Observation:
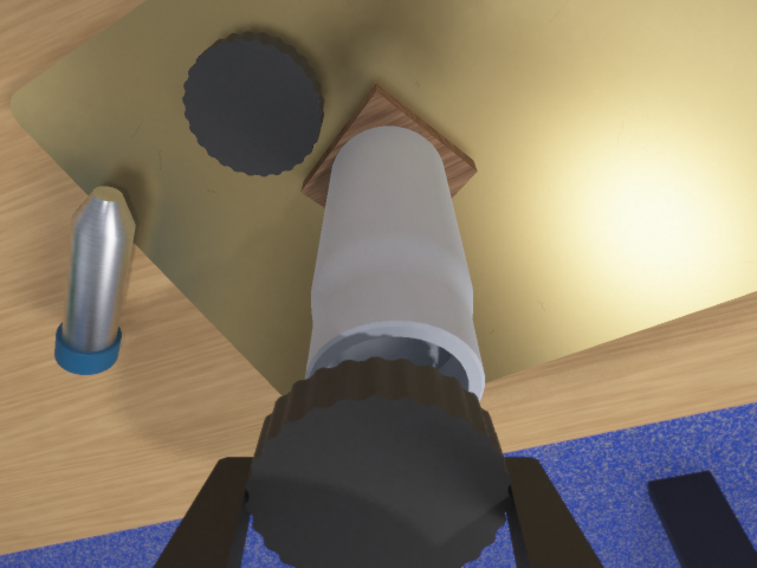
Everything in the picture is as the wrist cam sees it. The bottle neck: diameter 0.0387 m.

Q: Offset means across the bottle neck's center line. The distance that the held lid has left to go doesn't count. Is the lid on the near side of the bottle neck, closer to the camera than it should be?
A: No

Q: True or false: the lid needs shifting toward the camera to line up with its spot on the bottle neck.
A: True

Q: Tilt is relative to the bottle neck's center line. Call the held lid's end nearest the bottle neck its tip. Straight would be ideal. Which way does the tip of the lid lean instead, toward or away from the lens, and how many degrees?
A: Away from the lens, 12°

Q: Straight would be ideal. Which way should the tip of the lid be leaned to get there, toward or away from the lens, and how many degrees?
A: Toward the lens, 12°

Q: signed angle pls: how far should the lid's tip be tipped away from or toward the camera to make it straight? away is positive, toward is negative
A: -12°

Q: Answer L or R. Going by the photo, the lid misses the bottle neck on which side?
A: L
